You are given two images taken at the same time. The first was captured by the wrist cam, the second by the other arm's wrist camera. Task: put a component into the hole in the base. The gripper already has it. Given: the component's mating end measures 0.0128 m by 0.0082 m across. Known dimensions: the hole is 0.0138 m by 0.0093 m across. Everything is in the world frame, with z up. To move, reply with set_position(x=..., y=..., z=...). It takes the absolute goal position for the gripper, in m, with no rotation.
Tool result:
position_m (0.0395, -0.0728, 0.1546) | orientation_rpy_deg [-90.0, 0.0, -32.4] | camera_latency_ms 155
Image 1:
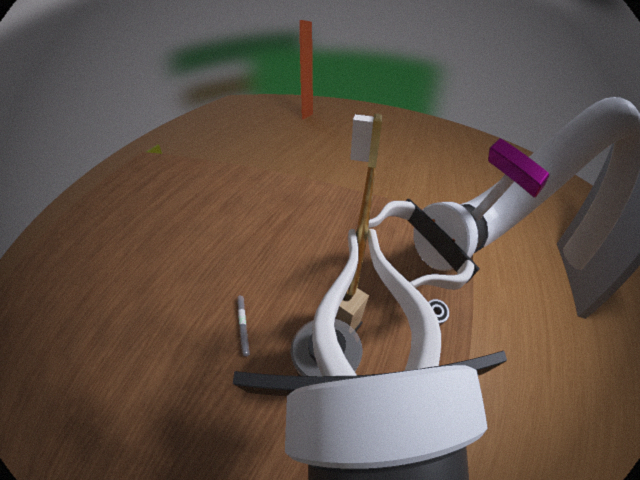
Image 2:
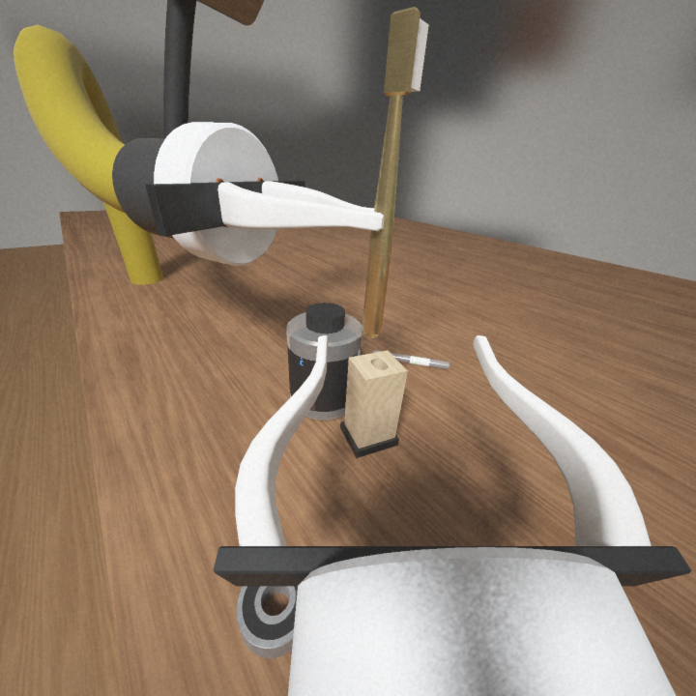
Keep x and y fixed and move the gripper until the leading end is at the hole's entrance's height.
set_position(x=0.0395, y=-0.0728, z=0.1351)
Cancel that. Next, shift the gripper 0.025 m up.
set_position(x=0.0395, y=-0.0728, z=0.1796)
